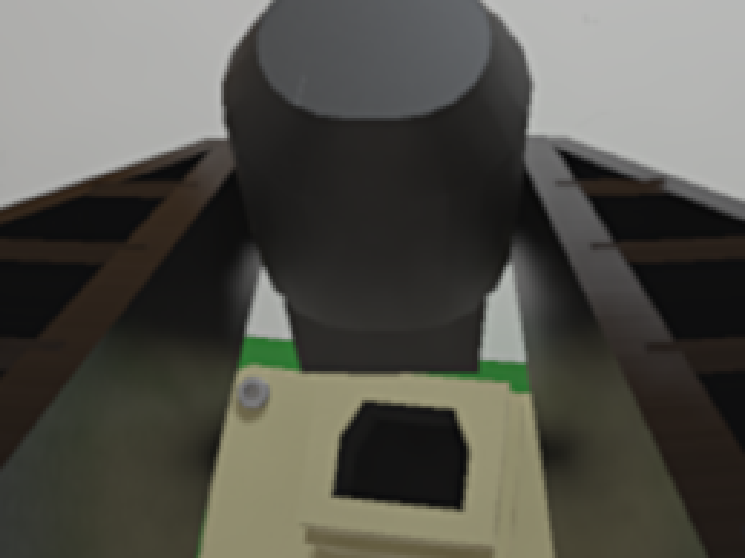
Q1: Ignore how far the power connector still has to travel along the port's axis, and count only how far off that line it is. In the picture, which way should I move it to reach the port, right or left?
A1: left

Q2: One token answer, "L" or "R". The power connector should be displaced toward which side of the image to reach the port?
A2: L

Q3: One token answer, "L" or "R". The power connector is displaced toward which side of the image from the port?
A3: R

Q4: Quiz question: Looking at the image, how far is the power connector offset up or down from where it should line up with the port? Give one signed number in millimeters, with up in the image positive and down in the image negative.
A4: +8.8 mm

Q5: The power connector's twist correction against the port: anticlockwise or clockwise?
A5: The twist correction is clockwise.

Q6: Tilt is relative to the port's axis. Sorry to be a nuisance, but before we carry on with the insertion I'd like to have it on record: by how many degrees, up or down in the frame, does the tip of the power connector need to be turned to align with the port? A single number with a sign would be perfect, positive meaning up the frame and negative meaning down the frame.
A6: +9°

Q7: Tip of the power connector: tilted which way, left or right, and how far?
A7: 4° to the left

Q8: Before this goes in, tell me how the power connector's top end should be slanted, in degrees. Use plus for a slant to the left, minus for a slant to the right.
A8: +4°
